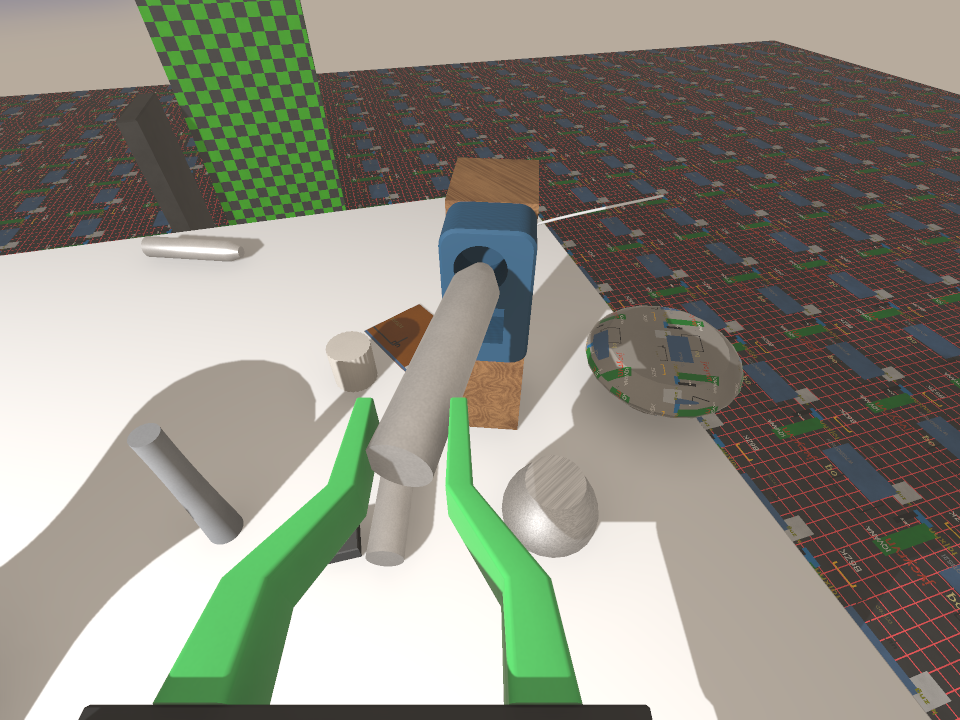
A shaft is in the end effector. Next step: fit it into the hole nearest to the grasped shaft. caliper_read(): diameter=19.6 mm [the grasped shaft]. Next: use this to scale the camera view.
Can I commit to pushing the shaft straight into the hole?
No. Tilt the shaft's back end 9° right, pivoting on its tip. Then guide it straight in.
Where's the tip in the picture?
(482, 273)
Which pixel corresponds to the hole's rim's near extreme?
(483, 246)
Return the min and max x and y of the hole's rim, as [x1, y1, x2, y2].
[453, 246, 507, 292]
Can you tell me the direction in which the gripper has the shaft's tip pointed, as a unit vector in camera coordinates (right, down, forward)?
[0.25, -0.69, 0.68]
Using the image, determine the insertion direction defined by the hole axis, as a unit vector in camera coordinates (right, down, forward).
[0.09, -0.71, 0.70]
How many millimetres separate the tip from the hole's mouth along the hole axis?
2 mm
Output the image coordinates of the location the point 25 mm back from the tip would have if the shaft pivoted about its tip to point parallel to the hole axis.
(476, 312)
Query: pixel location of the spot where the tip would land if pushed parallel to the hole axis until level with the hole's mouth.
(482, 270)
